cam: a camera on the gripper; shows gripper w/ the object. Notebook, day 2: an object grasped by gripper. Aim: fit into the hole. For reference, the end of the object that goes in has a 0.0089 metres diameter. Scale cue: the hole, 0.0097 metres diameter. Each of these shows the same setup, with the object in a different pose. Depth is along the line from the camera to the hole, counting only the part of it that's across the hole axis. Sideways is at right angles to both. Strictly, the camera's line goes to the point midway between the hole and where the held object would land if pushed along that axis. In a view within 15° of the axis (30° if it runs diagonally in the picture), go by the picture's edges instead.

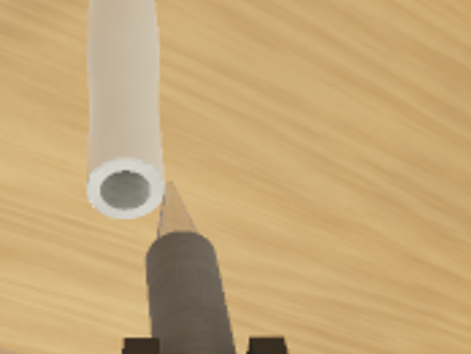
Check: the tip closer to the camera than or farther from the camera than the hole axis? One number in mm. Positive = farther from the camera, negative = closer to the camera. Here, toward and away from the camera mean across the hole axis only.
-2
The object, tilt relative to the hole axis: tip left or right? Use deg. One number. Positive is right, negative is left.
-2
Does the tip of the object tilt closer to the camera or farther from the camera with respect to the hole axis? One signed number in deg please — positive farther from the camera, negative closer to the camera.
+8
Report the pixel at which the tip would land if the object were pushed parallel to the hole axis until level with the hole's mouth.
[168, 179]

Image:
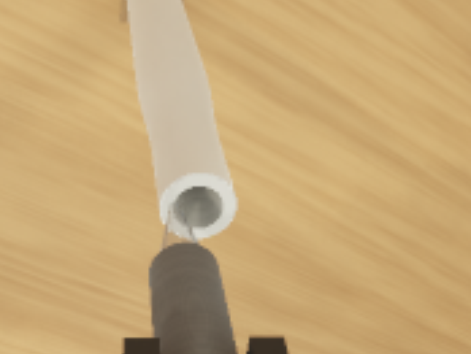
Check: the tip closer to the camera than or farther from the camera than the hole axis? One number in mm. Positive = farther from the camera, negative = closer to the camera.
-2
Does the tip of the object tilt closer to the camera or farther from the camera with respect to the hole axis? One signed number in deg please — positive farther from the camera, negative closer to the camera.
+5
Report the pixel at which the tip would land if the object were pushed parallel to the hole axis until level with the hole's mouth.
[173, 205]

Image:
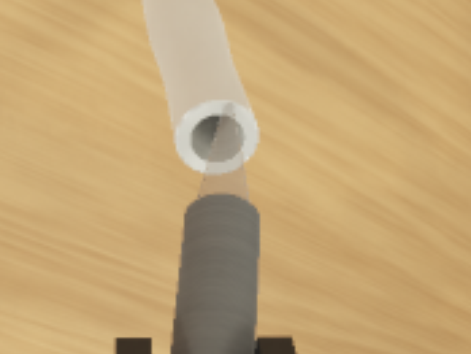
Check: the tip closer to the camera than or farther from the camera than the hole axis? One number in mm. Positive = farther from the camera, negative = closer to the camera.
-6
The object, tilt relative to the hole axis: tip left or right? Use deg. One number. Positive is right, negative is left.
+15
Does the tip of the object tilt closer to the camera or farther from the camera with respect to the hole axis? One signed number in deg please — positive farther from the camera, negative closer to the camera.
-16
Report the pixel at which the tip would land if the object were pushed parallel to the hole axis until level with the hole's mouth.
[227, 104]

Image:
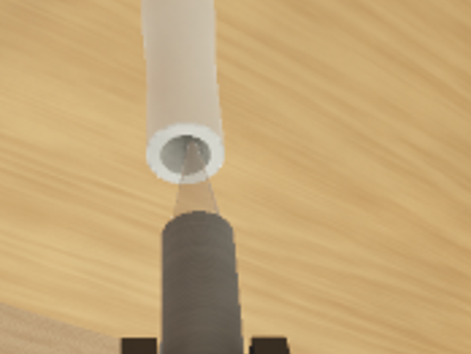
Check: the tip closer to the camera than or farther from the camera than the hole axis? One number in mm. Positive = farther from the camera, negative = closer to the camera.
-6
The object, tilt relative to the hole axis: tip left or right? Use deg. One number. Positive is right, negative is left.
0
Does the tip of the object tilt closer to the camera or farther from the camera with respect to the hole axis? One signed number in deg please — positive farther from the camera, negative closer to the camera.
0
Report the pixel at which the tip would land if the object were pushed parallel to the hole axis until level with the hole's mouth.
[191, 130]

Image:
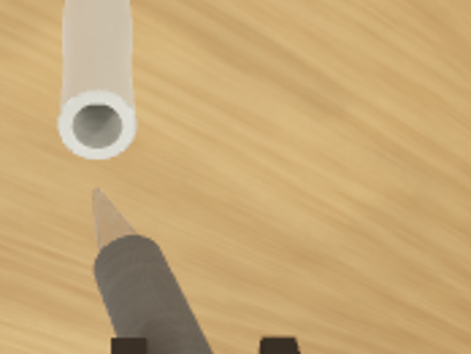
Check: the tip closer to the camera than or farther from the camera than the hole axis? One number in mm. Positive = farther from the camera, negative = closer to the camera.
+9
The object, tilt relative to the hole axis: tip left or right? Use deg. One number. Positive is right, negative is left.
-13
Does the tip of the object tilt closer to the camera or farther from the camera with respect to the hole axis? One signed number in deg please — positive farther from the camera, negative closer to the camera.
+1
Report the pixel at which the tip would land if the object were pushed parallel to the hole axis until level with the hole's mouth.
[96, 165]

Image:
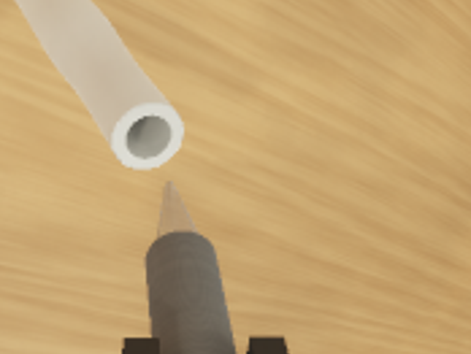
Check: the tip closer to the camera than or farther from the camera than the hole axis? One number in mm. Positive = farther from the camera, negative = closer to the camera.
+3
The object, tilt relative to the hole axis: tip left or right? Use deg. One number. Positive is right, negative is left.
+13
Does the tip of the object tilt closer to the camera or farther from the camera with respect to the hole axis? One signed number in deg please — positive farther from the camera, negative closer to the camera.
+8
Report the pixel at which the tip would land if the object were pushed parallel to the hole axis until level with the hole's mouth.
[147, 151]

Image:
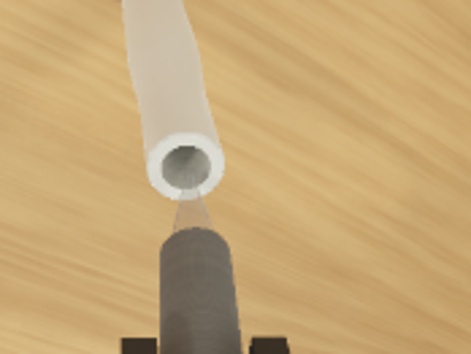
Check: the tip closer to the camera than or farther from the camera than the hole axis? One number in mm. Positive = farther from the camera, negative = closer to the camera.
0
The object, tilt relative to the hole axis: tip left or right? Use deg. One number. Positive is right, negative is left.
+4
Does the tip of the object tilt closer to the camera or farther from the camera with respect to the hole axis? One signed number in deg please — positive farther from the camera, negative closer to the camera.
-1
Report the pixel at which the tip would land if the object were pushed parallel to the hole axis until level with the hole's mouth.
[187, 167]
